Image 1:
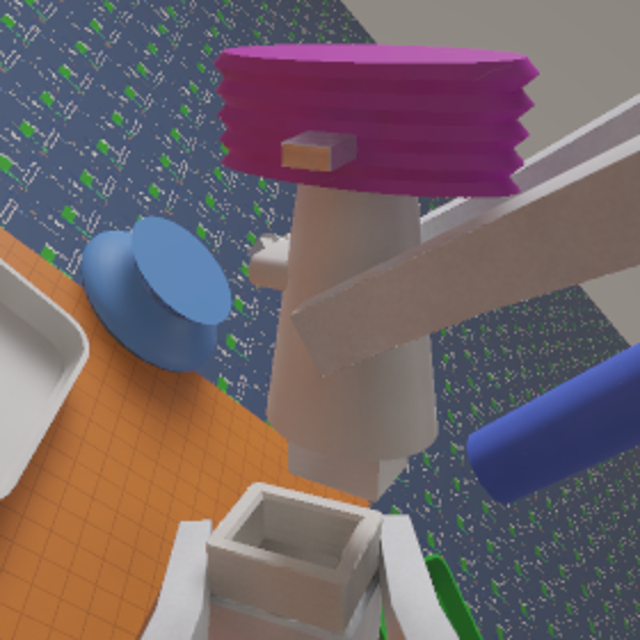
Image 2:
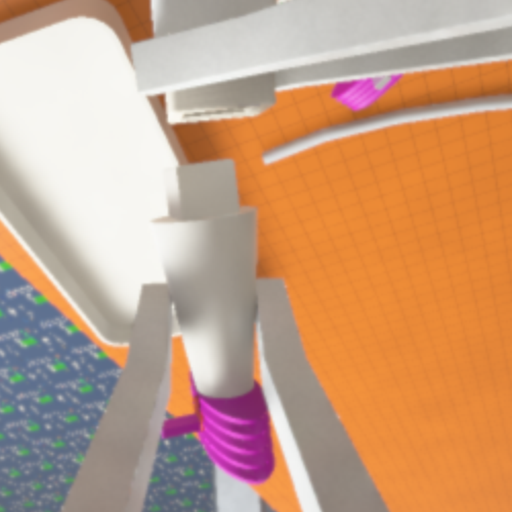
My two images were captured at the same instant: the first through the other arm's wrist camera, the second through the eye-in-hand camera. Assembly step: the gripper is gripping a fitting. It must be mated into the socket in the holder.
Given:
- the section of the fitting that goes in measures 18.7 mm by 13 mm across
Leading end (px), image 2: (195, 163)
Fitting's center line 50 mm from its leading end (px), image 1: (355, 200)
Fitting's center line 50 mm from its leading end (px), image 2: (223, 370)
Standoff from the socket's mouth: 11.3 mm
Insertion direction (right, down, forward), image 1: [0.03, 0.81, 0.59]
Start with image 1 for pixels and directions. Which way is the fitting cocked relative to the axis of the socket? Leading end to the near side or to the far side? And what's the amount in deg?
Far side, 2 degrees
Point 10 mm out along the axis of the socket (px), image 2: (221, 156)
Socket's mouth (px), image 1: (295, 527)
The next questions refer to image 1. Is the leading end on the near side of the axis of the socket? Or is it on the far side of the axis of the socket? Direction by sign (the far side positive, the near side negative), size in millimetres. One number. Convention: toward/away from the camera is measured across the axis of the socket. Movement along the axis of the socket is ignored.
3.6
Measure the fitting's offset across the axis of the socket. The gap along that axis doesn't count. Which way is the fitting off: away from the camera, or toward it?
away
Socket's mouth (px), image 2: (217, 114)
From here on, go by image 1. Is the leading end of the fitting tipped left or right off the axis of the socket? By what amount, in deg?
Right, 1 degree
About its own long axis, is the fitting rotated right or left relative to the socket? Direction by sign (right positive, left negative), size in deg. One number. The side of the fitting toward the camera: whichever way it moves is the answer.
-9
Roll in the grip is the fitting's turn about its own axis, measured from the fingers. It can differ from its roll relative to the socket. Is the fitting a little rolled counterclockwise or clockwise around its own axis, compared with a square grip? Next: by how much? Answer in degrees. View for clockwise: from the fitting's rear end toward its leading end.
Clockwise, 13 degrees
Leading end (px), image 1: (347, 471)
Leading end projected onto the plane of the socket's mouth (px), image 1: (345, 517)
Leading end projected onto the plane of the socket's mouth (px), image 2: (191, 114)
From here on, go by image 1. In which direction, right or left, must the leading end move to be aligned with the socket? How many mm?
Left, 9.8 mm
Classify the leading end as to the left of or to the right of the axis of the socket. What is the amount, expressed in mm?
Right, 9.8 mm
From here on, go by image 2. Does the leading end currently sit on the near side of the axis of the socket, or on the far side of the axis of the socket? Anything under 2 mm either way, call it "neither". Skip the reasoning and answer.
Near side
